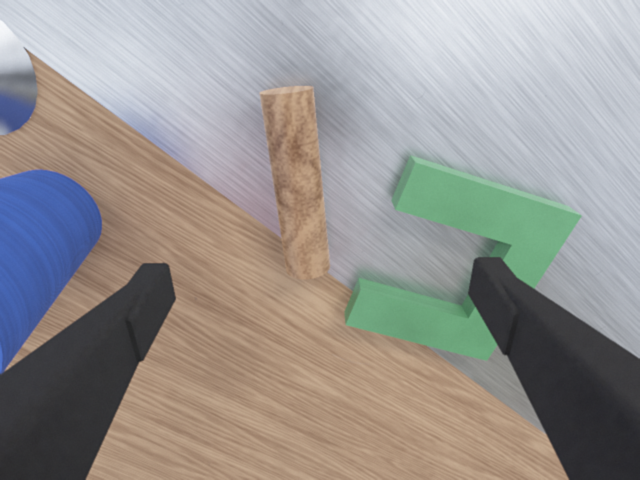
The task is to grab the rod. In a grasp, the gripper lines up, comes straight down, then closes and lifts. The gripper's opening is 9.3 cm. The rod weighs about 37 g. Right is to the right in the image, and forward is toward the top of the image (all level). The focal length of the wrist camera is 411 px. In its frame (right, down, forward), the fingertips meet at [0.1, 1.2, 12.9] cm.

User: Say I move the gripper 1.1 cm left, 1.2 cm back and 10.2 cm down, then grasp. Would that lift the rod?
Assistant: No.

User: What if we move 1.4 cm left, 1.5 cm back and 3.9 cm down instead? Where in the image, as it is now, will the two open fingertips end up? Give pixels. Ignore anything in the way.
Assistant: [175, 261] and [399, 257]

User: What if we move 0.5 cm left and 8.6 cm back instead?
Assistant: [194, 460] and [423, 456]

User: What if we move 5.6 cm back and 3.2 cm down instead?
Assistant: [216, 348] and [425, 345]

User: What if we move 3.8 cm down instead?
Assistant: [203, 229] and [438, 225]

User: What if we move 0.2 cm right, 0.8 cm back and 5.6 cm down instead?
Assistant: [220, 228] and [429, 225]

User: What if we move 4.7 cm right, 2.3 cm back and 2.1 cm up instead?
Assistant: [322, 387] and [639, 381]

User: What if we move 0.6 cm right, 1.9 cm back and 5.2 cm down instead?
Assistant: [229, 254] and [437, 250]
